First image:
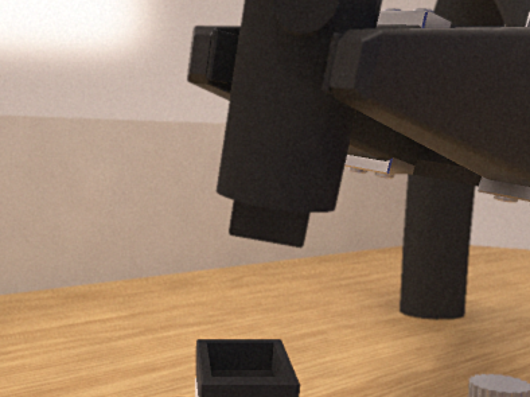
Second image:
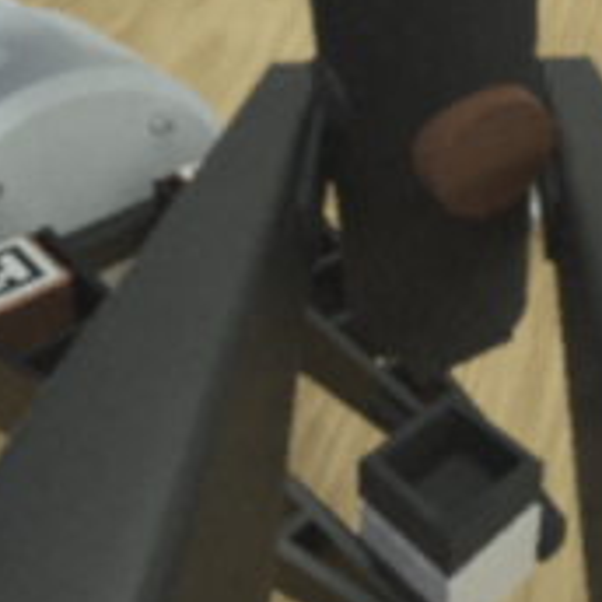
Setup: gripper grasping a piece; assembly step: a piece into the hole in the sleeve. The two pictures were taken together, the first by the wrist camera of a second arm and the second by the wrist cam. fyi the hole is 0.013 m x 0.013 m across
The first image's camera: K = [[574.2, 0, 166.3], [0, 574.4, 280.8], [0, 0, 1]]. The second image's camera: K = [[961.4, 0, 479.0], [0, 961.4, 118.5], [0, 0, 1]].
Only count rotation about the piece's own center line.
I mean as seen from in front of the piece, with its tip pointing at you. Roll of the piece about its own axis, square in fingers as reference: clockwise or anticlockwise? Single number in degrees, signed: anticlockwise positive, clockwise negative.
-29
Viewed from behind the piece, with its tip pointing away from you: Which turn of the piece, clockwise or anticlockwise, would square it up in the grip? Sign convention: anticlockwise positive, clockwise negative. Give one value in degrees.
-29
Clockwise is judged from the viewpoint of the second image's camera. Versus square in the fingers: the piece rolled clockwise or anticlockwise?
Anticlockwise
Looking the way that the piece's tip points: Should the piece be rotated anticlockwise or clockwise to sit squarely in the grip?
Clockwise
